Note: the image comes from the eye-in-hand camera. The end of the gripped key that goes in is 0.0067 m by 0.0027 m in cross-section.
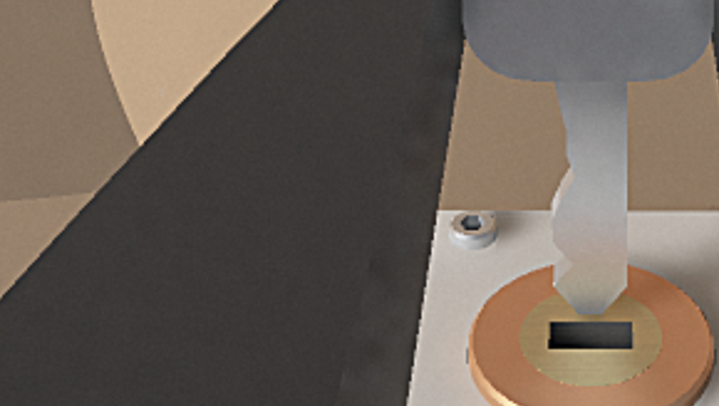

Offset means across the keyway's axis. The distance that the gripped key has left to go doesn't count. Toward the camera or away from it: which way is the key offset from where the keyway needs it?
Away
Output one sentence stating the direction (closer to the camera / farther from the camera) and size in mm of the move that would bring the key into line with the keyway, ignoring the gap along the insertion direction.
Move it 2.8 mm closer to the camera.
